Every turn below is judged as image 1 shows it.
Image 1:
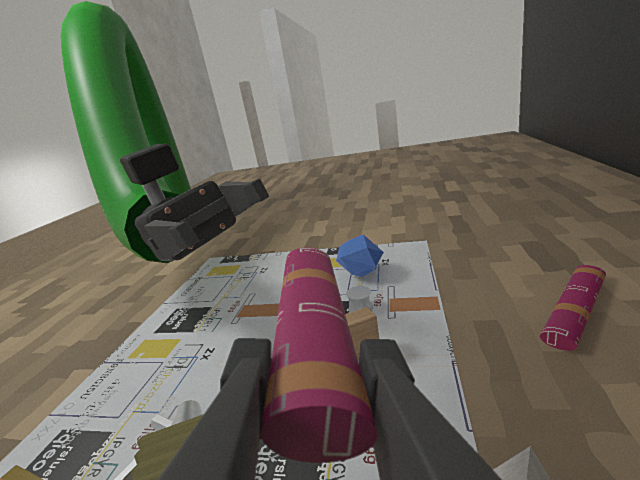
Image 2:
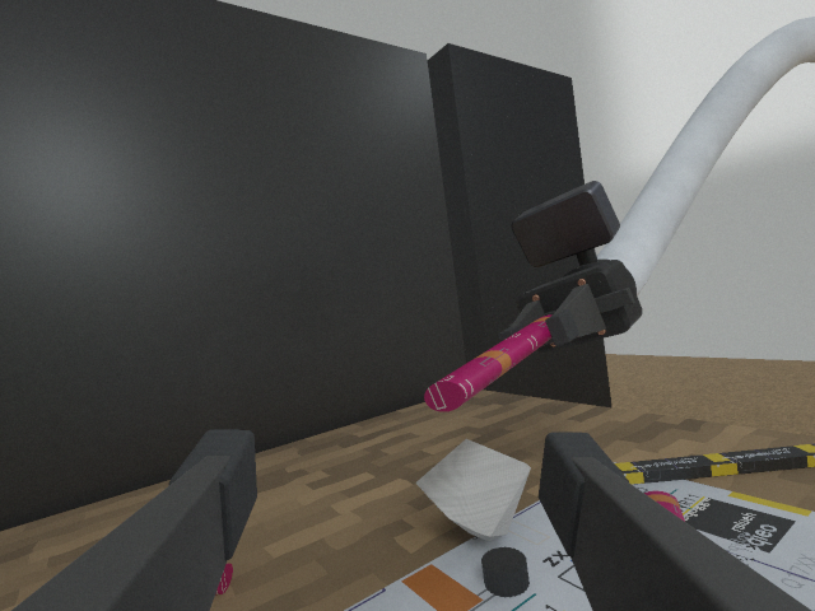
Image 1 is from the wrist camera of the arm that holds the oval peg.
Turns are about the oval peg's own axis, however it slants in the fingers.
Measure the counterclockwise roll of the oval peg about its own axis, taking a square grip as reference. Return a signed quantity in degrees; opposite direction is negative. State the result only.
-3

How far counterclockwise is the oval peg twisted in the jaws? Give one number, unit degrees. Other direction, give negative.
-3
